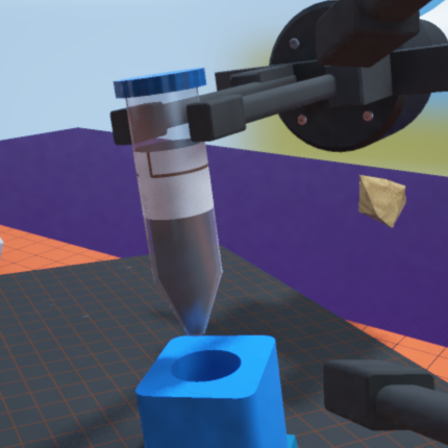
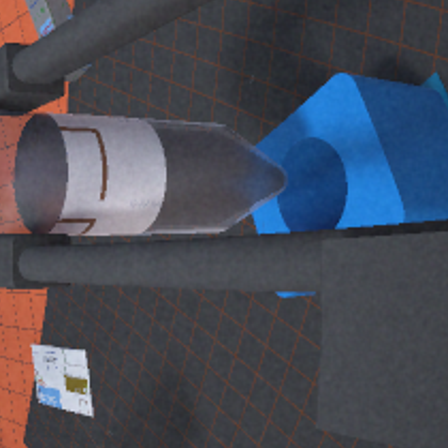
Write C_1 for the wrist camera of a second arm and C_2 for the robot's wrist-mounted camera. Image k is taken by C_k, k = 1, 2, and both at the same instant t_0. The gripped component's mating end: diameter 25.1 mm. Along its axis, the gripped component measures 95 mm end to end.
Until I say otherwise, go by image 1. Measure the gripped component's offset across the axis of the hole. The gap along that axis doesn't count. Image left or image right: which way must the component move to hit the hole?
Image right

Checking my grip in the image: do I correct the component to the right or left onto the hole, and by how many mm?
Right, 1.7 mm

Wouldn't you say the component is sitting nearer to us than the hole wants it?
No

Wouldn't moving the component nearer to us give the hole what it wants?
Yes

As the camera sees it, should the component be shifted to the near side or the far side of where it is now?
the near side
